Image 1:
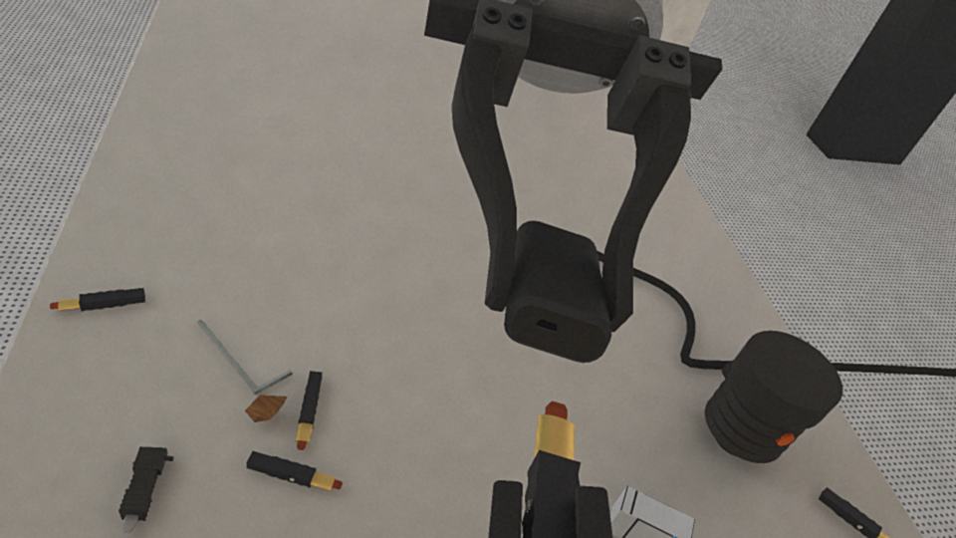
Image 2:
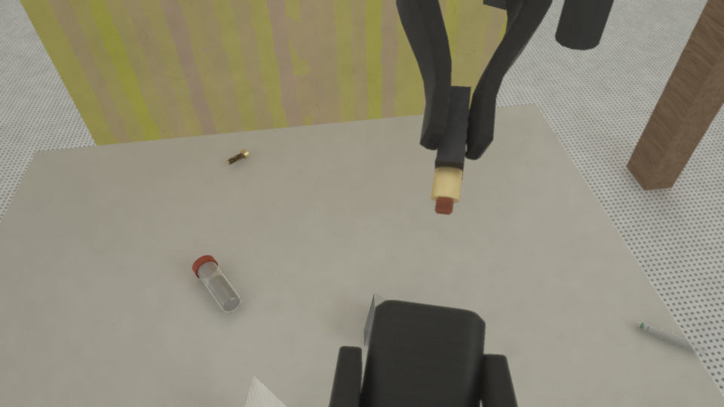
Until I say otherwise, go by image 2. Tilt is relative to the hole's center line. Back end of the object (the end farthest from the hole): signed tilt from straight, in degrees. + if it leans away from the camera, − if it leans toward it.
11°
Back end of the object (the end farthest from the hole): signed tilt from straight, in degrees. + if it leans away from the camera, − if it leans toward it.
11°
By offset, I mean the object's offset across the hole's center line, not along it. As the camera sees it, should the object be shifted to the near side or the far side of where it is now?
the near side
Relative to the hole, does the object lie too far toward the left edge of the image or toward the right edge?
It lies too far toward the left edge.
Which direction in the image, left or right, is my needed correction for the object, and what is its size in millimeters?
Right, 2.8 mm
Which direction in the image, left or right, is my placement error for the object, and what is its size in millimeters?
Left, 2.8 mm
